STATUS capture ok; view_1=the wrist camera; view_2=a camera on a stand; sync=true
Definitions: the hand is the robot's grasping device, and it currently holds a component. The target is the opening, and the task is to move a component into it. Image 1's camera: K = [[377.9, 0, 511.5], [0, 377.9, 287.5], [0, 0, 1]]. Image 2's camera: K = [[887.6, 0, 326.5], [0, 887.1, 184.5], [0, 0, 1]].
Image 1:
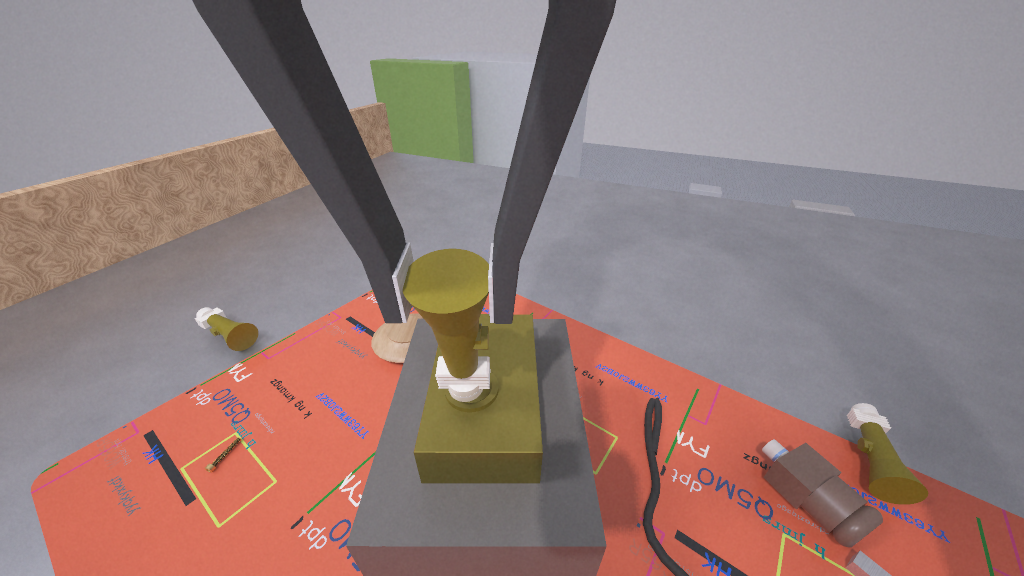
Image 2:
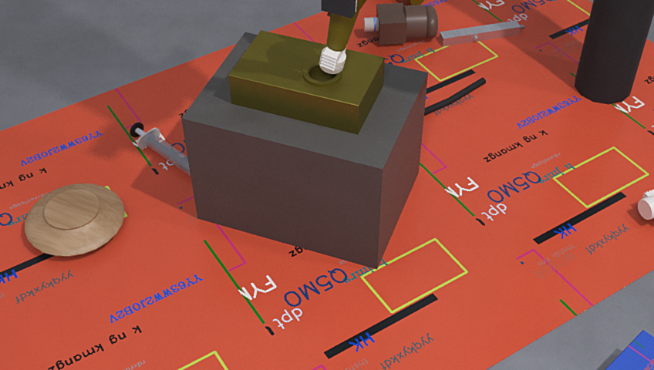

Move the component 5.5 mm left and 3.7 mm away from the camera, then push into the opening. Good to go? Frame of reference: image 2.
No. Swing the component's top 11° left and 4° away from the camera, pivoting on its tip. Then make that move, and slide it straight in.
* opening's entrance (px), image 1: [471, 386]
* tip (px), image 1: [466, 386]
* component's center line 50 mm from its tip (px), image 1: [454, 317]
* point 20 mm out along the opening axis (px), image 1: [469, 356]
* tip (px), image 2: [331, 65]
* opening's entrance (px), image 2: [322, 71]
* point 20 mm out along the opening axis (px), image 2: [322, 46]
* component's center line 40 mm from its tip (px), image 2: [343, 17]
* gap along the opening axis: 7.6 mm
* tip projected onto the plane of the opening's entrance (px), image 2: [331, 75]
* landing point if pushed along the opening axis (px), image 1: [467, 397]
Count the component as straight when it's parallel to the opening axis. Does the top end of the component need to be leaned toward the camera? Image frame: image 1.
No
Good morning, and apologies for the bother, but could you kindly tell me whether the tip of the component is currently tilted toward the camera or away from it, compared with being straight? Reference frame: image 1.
Away
